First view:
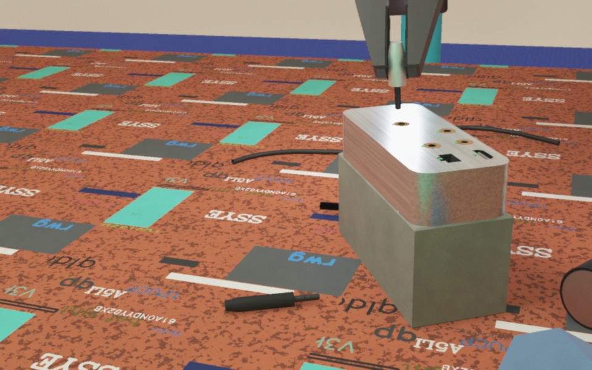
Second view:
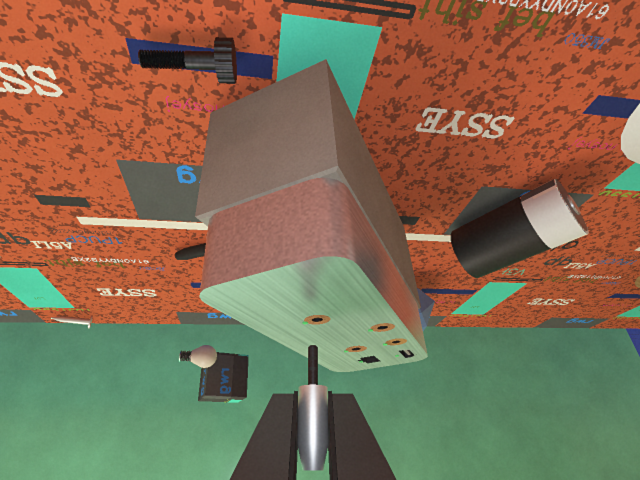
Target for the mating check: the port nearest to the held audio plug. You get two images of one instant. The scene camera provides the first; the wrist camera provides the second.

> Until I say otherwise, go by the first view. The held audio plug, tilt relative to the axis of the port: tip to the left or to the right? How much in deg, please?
3 deg right
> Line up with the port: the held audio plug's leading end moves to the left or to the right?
Right
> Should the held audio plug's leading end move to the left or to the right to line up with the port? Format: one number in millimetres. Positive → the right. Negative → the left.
2
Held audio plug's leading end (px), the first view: (398, 109)
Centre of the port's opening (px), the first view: (401, 123)
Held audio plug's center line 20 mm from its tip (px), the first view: (397, 74)
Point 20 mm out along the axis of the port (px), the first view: (402, 89)
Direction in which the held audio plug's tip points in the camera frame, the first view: [0.08, 0.93, 0.36]
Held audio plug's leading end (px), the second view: (312, 345)
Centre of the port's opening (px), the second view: (317, 319)
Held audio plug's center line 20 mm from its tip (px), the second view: (312, 407)
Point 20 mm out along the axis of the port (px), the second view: (320, 376)
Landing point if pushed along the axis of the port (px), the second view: (311, 321)
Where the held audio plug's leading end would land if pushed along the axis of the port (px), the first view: (397, 124)
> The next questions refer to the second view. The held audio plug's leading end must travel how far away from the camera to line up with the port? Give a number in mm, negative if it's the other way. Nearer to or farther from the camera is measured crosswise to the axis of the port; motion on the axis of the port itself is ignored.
-1
